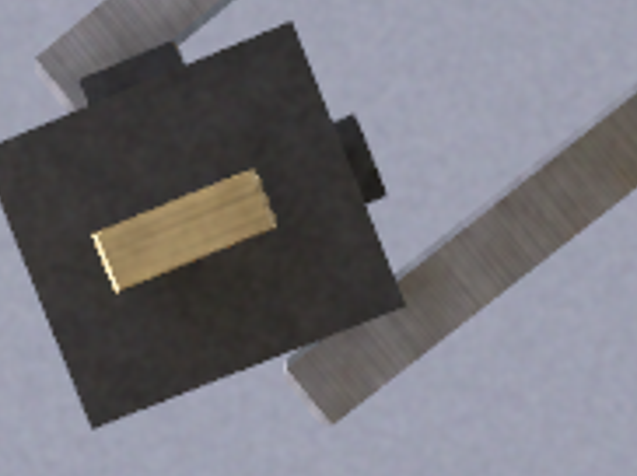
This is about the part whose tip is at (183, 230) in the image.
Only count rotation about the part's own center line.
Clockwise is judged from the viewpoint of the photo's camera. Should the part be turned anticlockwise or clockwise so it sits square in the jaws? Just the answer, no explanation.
Anticlockwise
